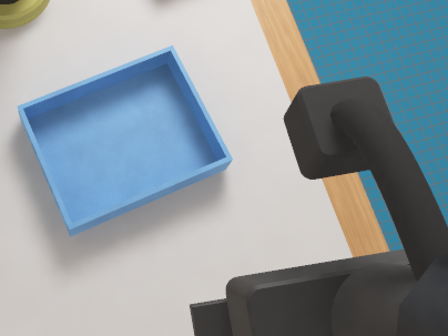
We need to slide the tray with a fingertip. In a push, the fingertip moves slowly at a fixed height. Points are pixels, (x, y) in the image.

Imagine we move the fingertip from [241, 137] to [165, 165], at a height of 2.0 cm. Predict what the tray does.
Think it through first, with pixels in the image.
In the image, it goes mostly left.
The center of mass is at [122, 140]. Projected to the push's height, it's at [123, 136].
The push's line passes below the center of mass.
Pushing left, below the center of mass, turns it clockwise.
Answer: It slides, and turns clockwise by about 20° (seen from above).
